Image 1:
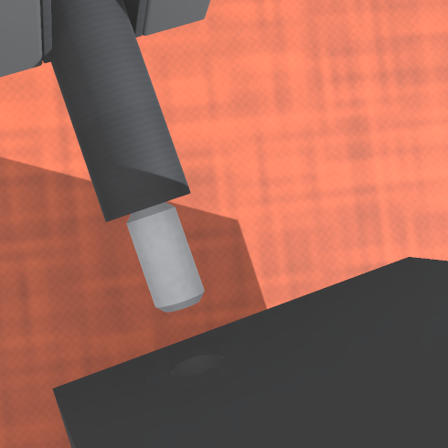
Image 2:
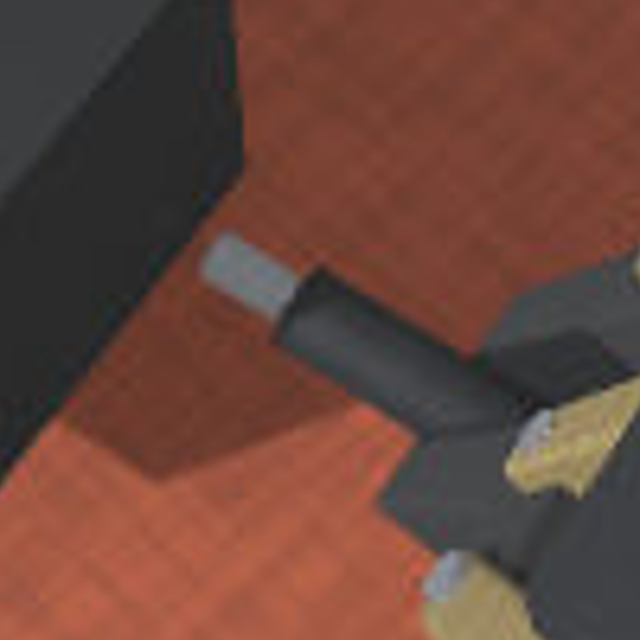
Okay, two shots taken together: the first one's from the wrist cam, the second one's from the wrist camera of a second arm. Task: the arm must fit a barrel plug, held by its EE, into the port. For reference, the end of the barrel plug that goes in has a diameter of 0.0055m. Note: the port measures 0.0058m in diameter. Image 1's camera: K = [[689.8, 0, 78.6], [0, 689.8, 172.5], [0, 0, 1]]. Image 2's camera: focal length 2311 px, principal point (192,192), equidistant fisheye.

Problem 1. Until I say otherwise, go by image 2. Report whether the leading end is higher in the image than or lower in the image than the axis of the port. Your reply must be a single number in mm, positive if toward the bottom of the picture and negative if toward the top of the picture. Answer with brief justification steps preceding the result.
Leading end at (210,251), port at (162,221)
Gap along the axis ≈ 6.5 mm
Pushed straight in, it lands at (159,221)
Its miss has a component of 1.4 px toward the bottom of the picture
Scale that way ≈ 9.43 px/mm
Offset = 1.4 / 9.43 = 0.1 mm
Answer: 0.1
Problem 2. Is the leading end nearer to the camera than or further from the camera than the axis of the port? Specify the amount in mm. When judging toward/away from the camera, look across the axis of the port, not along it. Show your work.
Image 2: leading end at (210,251), port at (162,221)
Image 1: leading end at (182,306), port at (197,365)
Let g be the gap along the axis, d the offset away from image 2's camera, and s the offset downward in image 2
s ≈ 0.1 mm
In image 2 it looks 6.0 mm out along the axis: 0.94 g + 0.33 d = 6.0
In image 1 it looks 0.5 mm across the axis (right is positive): -0.57 d + 0.82 s = 0.5
Solving: g = 6.6 mm, d = -0.7 mm
Answer: Nearer, 0.7 mm
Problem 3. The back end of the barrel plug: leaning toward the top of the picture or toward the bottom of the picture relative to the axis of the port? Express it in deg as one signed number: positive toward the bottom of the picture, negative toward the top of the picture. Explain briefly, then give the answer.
Leading end at (210,251)
30 mm back along its center line: (451,401)
If it were straight, that would be at (452,394)
The difference has a component of 6.6 px toward the bottom of the picture
At about 9.82 px/mm, that's 6.6 / 9.82 = 0.7 mm
Its back end leans asin(0.7 / 30) = 1° that way, so its leading end points toward the top of the picture
Answer: 1
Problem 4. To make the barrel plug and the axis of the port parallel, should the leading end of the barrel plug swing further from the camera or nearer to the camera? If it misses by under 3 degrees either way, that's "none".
Further
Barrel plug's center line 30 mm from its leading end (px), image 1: (90,43)
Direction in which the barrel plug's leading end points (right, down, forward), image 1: [0.32, 0.94, -0.08]
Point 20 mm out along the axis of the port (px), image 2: (319,314)
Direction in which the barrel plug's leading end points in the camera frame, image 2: [-0.82, -0.51, 0.26]
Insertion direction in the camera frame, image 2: [-0.82, -0.48, 0.32]
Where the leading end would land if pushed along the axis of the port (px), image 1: (201,364)
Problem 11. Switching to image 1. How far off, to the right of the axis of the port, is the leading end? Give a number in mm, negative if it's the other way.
0.5
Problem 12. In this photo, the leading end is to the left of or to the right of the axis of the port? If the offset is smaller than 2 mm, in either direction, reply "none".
none
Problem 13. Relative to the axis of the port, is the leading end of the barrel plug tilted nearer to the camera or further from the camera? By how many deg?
Nearer, 4 degrees
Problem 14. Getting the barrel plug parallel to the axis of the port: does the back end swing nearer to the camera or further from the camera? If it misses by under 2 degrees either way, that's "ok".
Nearer
